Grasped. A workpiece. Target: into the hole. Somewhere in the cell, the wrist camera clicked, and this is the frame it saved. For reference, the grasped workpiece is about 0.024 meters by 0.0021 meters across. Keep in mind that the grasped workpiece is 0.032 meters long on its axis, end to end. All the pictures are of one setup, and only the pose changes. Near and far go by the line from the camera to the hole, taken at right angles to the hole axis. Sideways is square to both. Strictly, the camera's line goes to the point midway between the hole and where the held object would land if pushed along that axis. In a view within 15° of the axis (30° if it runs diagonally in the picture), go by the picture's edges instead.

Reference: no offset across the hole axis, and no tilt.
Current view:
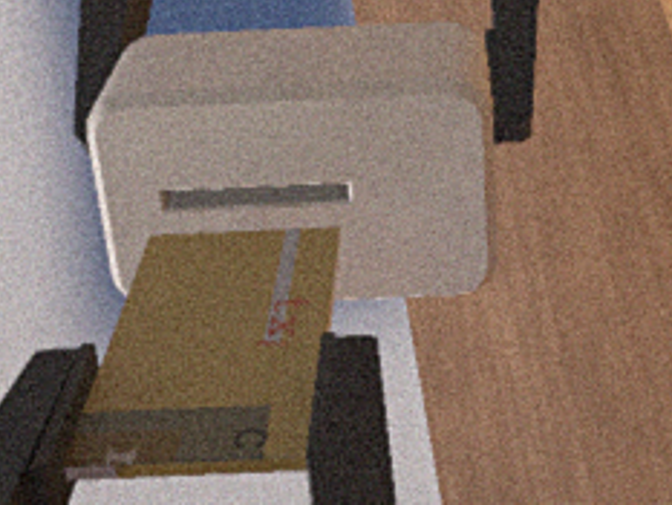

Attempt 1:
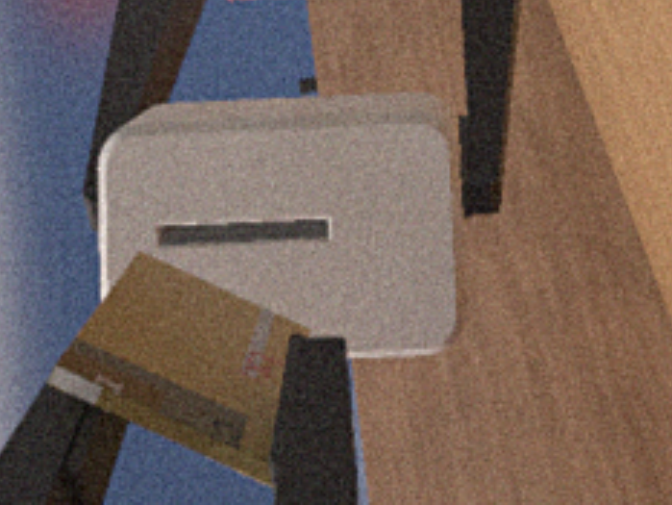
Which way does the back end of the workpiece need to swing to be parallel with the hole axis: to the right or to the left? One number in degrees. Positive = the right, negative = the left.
-3

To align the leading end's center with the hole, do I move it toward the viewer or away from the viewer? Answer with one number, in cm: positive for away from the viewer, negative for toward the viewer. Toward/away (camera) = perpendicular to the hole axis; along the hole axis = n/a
-0.09

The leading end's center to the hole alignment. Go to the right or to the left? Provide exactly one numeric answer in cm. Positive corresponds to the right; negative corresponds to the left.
-0.20

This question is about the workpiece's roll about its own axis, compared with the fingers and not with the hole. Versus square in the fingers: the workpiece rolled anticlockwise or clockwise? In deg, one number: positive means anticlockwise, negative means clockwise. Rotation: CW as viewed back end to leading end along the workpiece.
-27
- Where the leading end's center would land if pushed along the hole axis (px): (251, 245)
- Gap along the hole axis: 1.91 cm

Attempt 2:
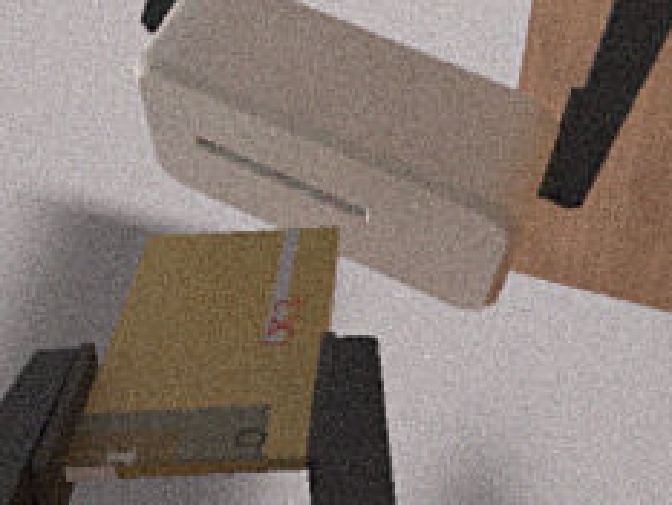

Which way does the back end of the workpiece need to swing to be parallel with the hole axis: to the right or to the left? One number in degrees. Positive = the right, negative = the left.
-10

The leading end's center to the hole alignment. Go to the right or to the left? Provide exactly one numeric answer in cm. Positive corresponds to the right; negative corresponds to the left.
+0.02

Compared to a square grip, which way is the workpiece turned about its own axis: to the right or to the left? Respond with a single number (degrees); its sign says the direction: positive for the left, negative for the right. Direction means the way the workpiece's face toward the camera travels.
0
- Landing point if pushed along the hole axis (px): (277, 177)
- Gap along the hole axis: 0.85 cm

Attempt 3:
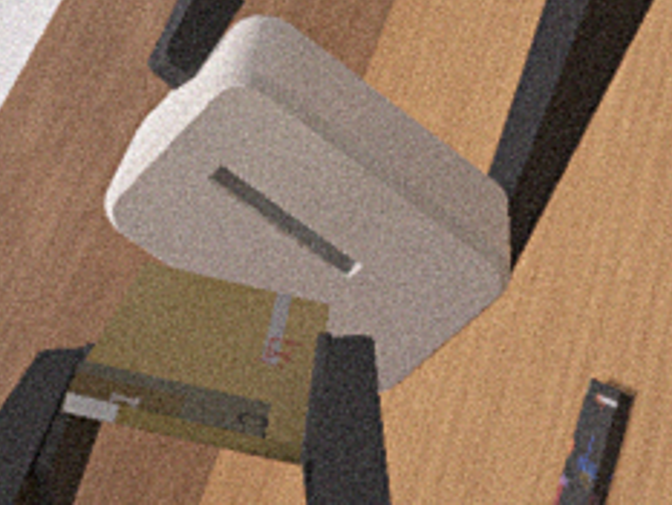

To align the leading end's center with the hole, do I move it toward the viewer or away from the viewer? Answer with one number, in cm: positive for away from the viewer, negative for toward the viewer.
+0.06

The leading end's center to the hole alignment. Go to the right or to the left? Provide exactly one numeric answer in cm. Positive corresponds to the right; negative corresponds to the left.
+0.41

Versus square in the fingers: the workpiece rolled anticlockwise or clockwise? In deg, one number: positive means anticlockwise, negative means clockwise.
-17
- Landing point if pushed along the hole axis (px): (258, 212)
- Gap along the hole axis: 1.42 cm

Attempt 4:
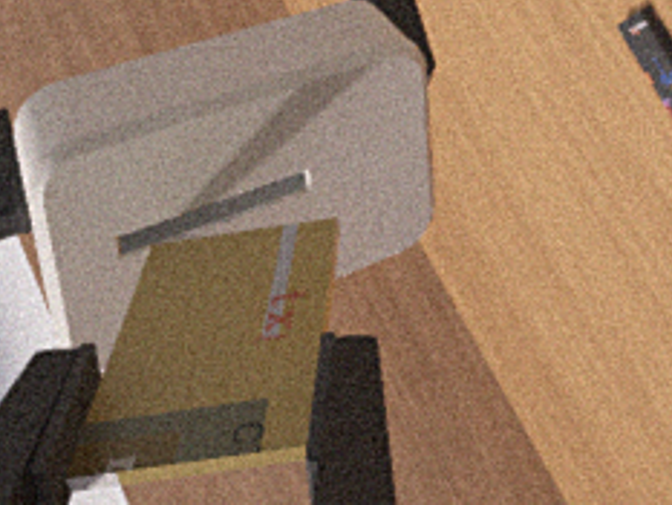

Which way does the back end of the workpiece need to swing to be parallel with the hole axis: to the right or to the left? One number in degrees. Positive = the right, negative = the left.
+27

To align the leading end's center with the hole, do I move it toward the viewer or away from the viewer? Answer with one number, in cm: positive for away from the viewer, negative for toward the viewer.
-0.11

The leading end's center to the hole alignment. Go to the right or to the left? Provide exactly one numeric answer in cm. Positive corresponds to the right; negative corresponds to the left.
-0.18

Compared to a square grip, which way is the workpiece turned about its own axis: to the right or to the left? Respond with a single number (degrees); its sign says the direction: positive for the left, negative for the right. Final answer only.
+7
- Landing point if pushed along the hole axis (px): (233, 211)
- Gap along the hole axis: 0.56 cm

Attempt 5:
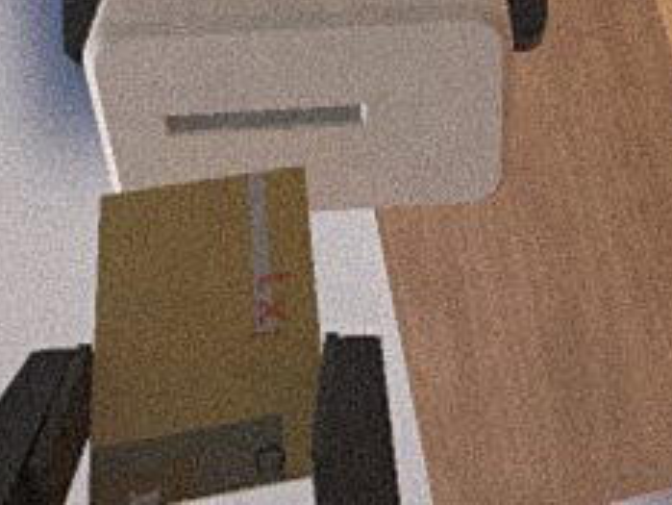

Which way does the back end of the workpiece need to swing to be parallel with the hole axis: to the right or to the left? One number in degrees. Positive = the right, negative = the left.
-11

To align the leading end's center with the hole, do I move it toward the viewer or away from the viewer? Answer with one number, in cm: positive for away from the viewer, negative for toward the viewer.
-0.18

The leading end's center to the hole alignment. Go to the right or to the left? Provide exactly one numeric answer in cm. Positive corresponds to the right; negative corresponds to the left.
+0.63

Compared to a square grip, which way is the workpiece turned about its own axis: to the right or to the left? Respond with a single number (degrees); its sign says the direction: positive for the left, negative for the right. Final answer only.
-6
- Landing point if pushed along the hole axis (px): (214, 126)
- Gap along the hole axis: 0.92 cm

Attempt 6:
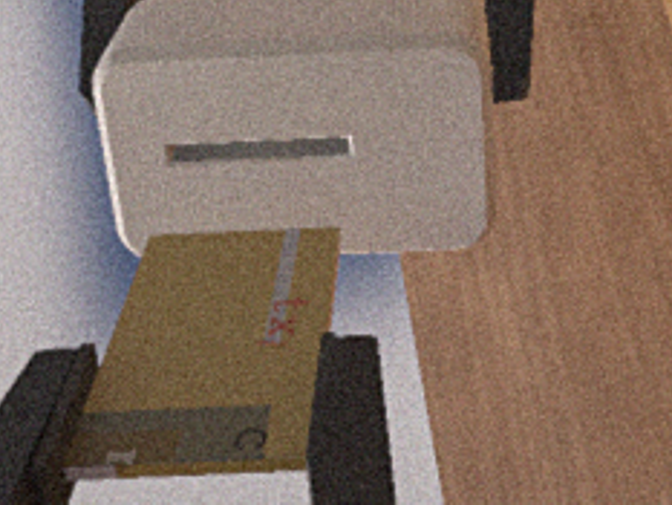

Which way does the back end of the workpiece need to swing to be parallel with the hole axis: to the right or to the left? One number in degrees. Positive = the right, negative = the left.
0

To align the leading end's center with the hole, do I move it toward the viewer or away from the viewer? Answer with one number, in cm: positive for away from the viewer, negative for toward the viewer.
-0.42

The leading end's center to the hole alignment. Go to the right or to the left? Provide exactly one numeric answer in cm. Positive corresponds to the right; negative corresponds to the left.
-0.12

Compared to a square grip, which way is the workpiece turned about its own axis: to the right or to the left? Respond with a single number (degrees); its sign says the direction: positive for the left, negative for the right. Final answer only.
0
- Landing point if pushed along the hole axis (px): (260, 178)
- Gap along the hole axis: 1.13 cm
